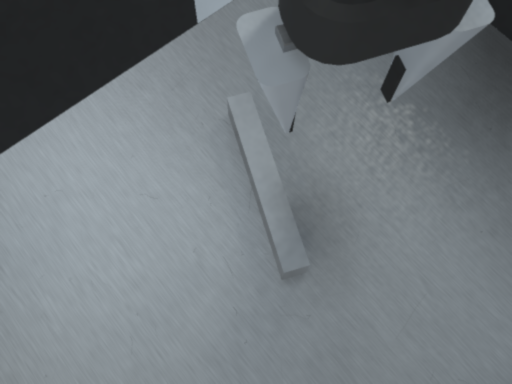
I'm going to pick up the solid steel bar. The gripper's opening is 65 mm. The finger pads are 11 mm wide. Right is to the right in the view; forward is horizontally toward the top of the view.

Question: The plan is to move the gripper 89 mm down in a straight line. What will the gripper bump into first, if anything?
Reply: The solid steel bar
